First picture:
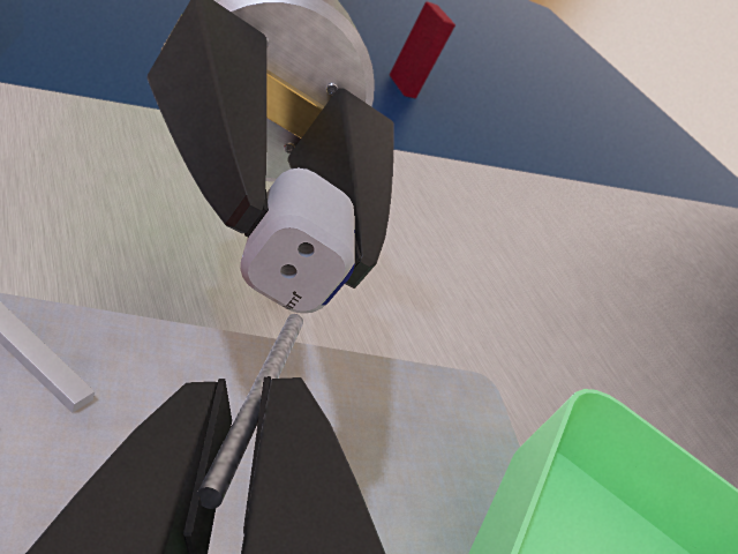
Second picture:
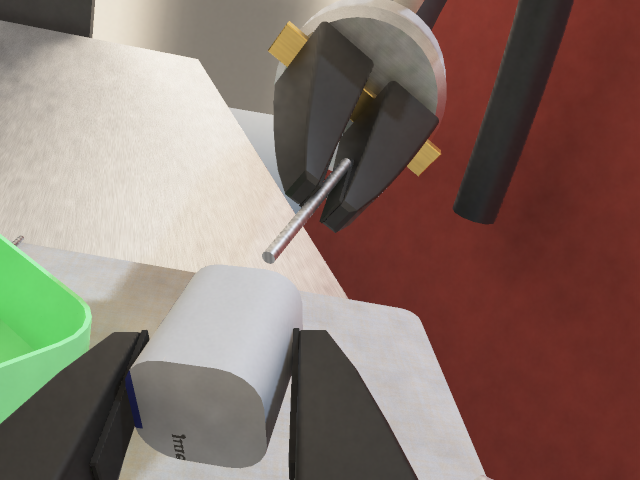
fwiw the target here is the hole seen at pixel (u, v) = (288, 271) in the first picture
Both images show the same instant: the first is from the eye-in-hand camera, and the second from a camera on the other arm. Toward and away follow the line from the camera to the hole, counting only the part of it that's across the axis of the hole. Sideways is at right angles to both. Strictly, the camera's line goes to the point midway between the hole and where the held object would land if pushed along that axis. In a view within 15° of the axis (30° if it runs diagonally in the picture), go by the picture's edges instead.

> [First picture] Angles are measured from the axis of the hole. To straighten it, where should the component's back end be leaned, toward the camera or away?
It should be leaned away from the camera.
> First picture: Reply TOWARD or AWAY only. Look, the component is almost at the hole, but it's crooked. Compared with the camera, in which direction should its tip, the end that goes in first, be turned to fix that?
TOWARD
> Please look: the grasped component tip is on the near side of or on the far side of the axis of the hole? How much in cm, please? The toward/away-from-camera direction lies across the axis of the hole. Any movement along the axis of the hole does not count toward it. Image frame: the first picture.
0.00 cm
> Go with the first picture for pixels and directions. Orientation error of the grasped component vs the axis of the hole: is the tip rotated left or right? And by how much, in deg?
9° right
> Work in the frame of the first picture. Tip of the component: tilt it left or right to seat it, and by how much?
Left by 9°
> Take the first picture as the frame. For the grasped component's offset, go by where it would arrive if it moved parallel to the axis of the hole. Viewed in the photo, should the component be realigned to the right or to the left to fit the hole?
Left
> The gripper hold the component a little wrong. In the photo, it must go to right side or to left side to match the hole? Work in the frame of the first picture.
Left side
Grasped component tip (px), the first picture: (295, 321)
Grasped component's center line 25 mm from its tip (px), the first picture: (269, 373)
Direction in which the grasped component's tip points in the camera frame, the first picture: [0.10, -0.36, 0.93]
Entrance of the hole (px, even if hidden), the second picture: (256, 312)
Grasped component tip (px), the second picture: (268, 257)
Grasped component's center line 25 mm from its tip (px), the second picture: (304, 213)
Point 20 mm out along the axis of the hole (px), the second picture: (277, 268)
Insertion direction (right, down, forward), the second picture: [-0.19, 0.50, -0.85]
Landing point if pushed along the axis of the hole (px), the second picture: (244, 306)
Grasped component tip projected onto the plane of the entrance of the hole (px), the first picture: (301, 273)
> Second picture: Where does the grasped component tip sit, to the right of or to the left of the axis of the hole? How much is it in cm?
0.35 cm left
